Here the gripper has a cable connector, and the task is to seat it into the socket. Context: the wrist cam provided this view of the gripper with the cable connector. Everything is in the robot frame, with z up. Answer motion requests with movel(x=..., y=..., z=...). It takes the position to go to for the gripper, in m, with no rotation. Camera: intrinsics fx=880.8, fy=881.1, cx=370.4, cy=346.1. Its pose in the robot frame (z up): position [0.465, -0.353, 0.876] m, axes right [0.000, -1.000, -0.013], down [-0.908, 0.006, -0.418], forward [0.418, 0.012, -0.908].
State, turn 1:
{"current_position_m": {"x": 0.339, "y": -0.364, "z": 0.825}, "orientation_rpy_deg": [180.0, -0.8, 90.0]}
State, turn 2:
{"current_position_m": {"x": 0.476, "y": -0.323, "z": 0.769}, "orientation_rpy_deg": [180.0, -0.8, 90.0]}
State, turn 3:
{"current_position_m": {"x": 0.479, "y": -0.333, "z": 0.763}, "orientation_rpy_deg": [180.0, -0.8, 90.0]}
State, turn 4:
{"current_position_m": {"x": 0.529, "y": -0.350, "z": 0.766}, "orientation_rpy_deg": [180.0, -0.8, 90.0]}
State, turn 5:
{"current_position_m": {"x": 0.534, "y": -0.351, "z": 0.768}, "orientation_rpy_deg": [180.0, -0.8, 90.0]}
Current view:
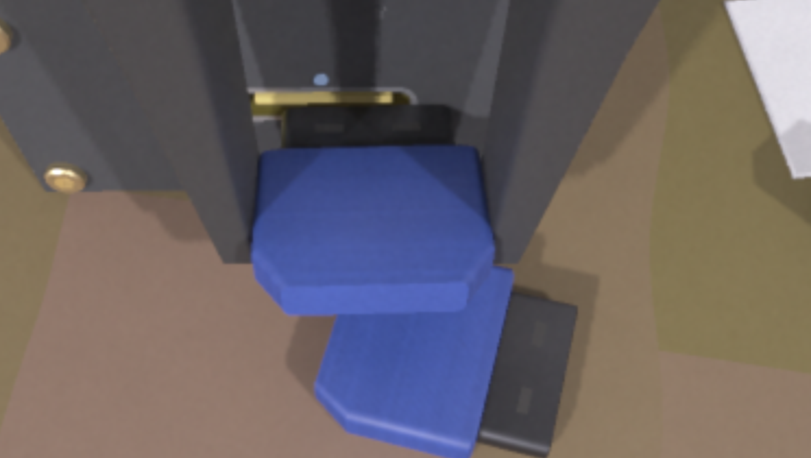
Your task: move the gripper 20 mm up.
movel(x=0.534, y=-0.351, z=0.788)
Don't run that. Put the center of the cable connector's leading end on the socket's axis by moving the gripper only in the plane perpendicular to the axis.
movel(x=0.534, y=-0.345, z=0.770)
